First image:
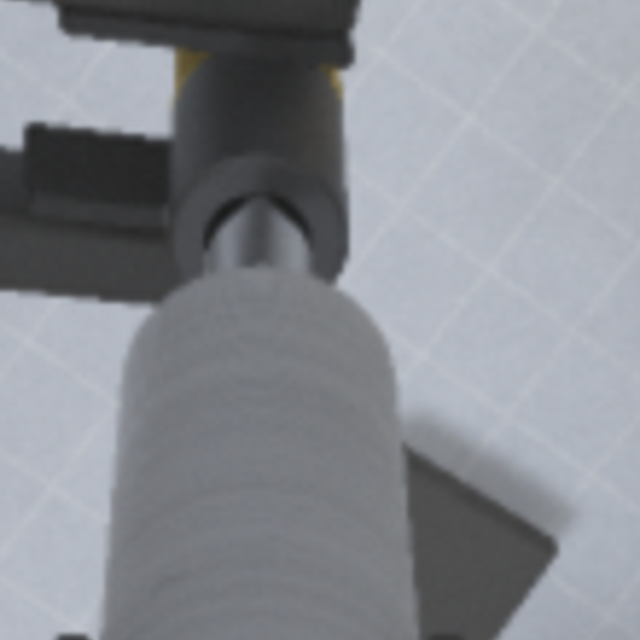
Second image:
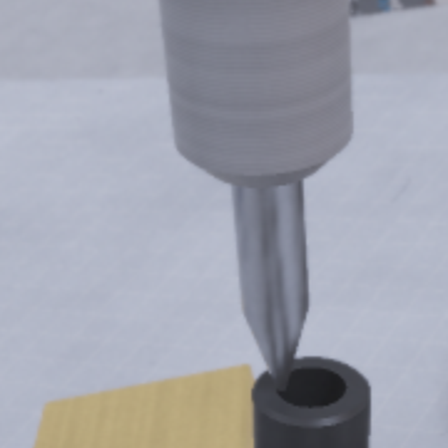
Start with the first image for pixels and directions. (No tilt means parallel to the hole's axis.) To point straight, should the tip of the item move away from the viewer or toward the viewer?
toward
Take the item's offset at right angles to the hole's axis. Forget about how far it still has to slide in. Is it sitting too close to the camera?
Yes
